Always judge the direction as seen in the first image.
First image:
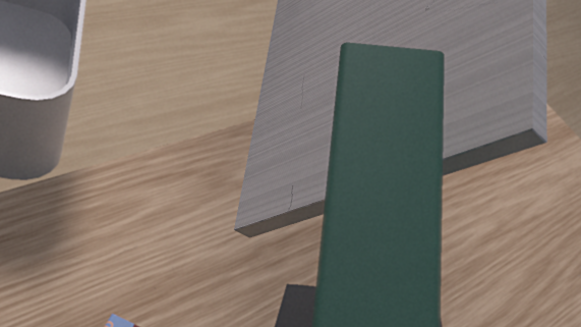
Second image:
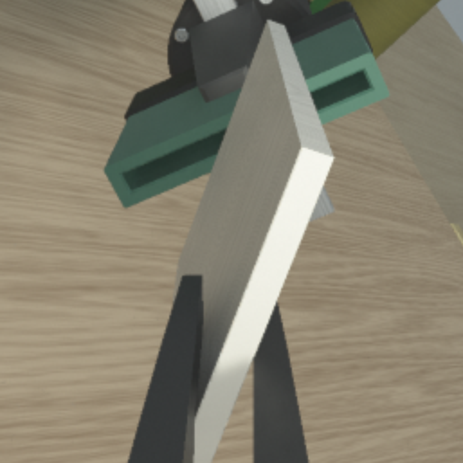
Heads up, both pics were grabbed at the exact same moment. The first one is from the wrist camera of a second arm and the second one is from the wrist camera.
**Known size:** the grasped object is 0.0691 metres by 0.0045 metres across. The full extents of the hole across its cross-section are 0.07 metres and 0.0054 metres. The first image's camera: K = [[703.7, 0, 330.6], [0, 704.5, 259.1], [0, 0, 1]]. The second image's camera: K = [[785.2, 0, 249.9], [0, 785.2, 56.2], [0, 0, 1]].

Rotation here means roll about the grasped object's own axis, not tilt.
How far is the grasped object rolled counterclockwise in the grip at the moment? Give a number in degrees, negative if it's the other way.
20
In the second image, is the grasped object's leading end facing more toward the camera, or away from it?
away
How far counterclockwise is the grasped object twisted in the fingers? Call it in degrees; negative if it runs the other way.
20
